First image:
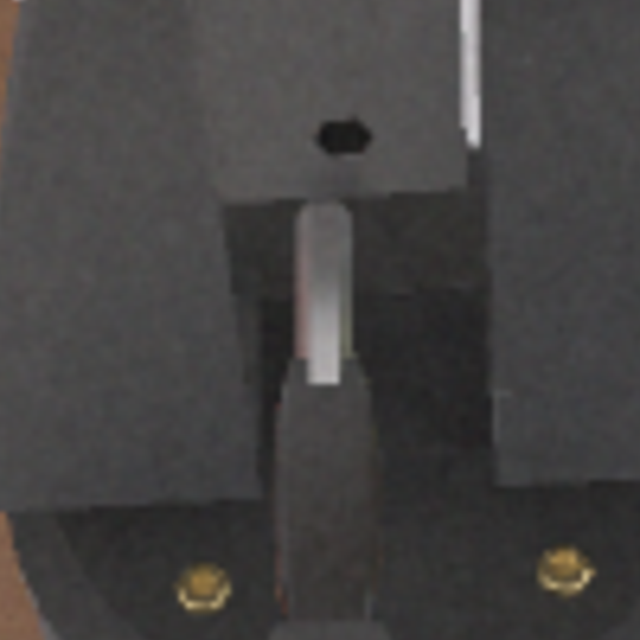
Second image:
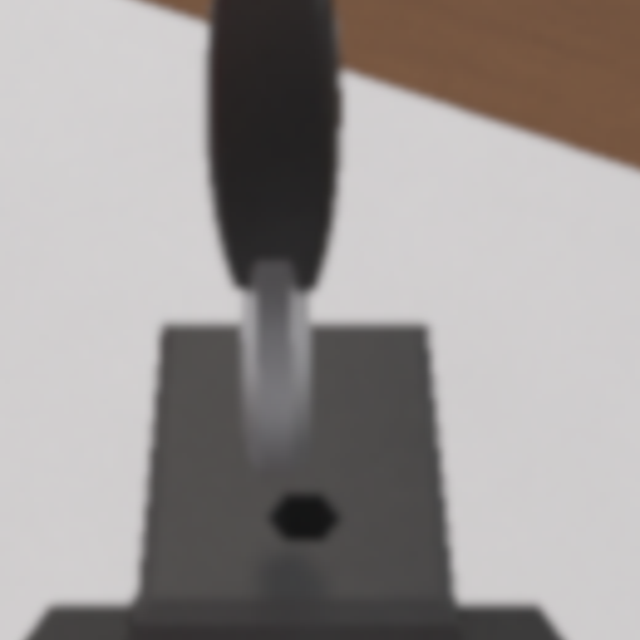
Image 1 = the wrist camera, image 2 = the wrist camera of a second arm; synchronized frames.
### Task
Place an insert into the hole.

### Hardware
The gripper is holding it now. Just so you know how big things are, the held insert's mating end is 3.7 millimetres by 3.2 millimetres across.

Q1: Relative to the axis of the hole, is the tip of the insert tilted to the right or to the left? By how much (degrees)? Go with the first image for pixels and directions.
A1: Right, 0.3°

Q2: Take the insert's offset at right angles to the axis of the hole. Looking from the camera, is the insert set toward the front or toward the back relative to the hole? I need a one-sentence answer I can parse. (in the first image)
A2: It is set toward the back.

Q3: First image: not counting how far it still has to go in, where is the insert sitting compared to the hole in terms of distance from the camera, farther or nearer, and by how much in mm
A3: farther, 1.0 mm

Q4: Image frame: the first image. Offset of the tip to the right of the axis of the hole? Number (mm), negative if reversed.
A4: -1.4

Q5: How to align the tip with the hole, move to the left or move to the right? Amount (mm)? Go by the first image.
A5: Right, 1.4 mm
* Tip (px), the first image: [323, 213]
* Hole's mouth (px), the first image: [343, 139]
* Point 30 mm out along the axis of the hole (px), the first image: [352, 509]
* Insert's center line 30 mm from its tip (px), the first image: [328, 605]
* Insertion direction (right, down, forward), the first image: [-0.03, -0.77, 0.63]
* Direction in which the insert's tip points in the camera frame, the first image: [-0.02, -0.78, 0.62]
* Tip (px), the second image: [278, 455]
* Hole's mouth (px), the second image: [304, 516]
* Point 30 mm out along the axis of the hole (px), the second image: [307, 78]
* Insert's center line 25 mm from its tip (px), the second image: [273, 79]
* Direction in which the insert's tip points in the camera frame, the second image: [0.01, 0.83, 0.56]
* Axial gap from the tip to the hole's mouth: 5.8 mm
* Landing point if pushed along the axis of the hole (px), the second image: [278, 529]
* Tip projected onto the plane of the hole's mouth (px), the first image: [322, 149]
